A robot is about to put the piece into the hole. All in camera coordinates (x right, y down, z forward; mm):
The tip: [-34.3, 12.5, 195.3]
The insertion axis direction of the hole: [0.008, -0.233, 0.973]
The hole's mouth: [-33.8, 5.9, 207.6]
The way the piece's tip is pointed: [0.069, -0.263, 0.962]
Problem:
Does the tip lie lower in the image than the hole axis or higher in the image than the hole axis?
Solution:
lower
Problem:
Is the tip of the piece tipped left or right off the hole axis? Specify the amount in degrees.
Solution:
right, 3 degrees
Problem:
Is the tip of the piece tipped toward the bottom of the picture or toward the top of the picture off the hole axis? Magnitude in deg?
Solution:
up, 2 degrees
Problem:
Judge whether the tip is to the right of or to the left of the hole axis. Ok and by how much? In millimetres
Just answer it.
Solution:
left, 0.3 mm
